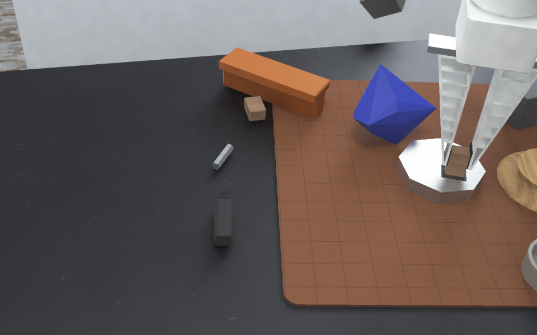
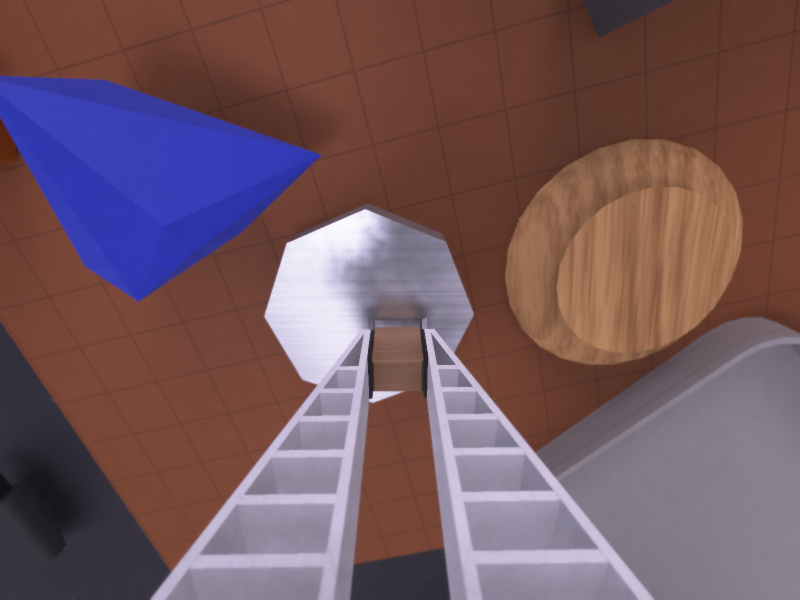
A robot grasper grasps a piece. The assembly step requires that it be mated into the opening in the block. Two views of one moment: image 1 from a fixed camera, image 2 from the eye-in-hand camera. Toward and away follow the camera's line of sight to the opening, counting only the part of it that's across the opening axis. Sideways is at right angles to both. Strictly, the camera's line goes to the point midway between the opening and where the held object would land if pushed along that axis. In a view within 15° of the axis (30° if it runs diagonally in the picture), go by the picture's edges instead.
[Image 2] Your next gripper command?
It's lined up and straight, so guide it straight in.
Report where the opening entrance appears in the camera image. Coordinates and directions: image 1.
(453, 172)
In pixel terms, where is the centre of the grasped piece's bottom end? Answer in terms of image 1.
(454, 171)
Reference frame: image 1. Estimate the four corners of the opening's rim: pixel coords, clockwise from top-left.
(443, 166), (464, 169), (464, 179), (443, 176)
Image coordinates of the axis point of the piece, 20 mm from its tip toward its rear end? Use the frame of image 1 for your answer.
(459, 153)
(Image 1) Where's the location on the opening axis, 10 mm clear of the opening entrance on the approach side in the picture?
(456, 163)
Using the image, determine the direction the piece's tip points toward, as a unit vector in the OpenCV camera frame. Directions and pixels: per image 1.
[-0.05, 0.76, 0.65]
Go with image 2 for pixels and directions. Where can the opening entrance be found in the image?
(397, 338)
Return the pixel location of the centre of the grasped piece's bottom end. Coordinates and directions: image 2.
(397, 340)
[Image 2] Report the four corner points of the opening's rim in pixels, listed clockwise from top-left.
(372, 322), (422, 321), (421, 354), (373, 355)
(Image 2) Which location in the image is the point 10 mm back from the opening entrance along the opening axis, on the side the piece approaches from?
(397, 352)
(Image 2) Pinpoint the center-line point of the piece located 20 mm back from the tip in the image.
(397, 370)
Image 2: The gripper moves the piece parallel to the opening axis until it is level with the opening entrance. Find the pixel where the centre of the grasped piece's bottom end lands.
(397, 338)
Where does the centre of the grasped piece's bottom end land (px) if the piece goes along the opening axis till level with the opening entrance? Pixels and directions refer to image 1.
(453, 172)
